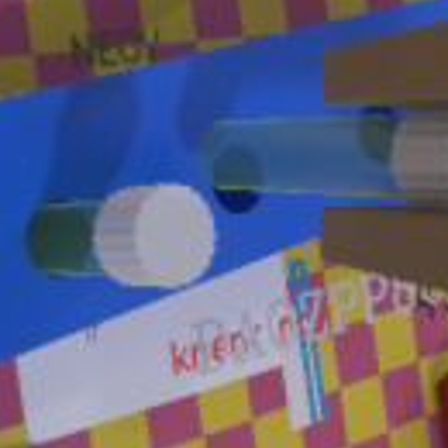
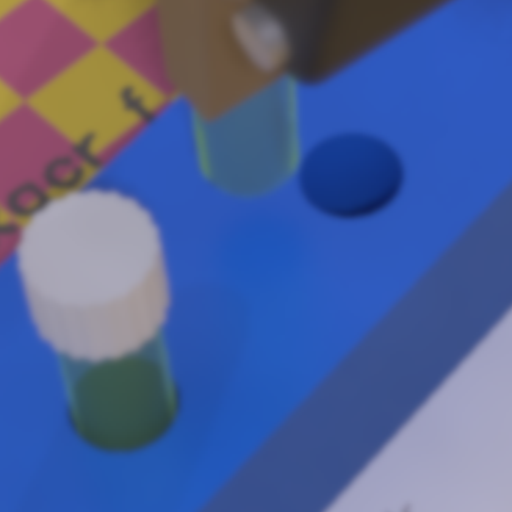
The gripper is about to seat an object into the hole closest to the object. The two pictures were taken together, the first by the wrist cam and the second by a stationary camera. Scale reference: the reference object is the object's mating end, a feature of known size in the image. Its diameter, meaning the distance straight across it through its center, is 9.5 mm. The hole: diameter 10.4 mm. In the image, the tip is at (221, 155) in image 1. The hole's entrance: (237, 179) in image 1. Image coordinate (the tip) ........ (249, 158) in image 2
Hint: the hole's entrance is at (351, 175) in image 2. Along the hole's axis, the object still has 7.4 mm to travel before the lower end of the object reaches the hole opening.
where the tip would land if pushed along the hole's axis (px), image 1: (188, 159)

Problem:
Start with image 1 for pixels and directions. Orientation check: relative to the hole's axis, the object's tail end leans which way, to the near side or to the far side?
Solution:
near side
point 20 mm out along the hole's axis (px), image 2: (340, 46)
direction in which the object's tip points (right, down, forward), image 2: [0.00, 0.51, 0.86]
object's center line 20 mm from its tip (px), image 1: (320, 155)
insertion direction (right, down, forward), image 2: [0.02, 0.58, 0.81]

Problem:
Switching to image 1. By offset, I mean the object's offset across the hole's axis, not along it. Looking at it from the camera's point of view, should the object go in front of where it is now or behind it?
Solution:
behind

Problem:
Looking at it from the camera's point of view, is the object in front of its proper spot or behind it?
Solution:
front
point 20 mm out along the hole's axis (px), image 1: (335, 170)
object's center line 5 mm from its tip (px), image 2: (246, 130)

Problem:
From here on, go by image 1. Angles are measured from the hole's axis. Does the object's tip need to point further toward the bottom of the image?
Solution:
Yes

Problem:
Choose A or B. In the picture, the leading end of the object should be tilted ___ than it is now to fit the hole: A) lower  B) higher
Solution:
A
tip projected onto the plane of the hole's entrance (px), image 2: (255, 203)

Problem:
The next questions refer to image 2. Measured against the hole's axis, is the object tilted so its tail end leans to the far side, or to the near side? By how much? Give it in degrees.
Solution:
5° to the near side

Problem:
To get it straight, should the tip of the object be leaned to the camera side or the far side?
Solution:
Lean it 5° to the camera side.
